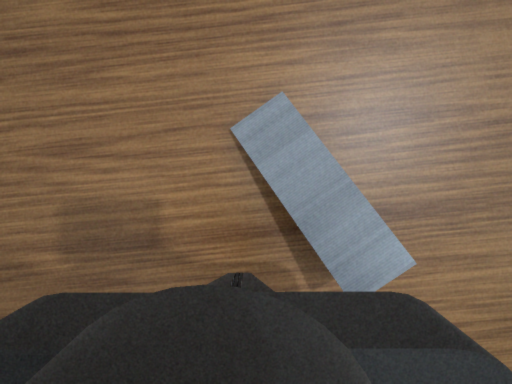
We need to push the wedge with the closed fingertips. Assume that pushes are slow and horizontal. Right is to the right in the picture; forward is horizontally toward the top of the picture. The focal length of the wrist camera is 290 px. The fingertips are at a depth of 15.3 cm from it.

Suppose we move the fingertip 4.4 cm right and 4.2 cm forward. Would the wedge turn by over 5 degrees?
Yes
